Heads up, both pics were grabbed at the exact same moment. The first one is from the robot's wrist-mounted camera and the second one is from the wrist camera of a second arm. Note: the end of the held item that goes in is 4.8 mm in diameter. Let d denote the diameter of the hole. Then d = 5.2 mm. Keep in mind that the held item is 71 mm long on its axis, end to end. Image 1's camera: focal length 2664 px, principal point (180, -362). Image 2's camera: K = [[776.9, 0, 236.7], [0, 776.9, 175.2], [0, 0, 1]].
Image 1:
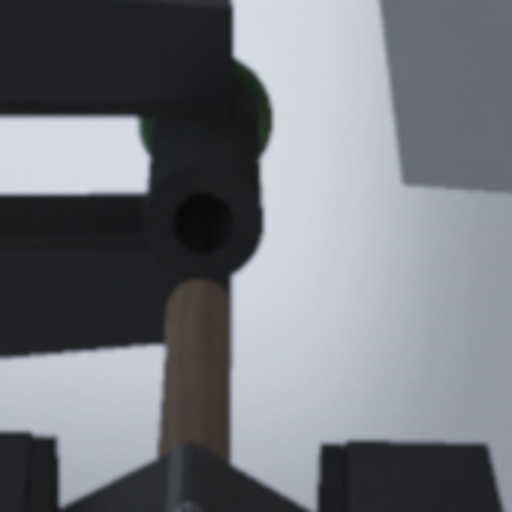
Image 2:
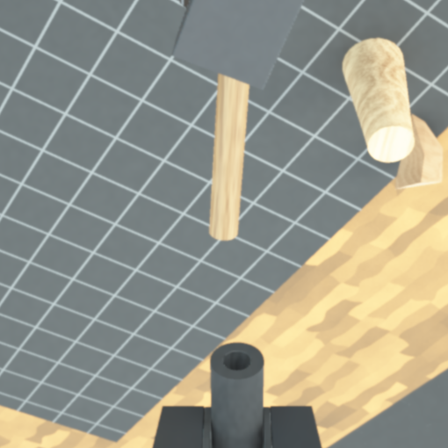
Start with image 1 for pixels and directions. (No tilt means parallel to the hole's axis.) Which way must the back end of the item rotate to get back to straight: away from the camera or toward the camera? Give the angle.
Toward the camera, 4°

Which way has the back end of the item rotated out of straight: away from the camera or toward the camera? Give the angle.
Away from the camera, 4°

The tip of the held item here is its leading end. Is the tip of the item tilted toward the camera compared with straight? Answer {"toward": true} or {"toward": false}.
{"toward": true}

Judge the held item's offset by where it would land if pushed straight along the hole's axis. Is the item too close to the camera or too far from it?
Too close
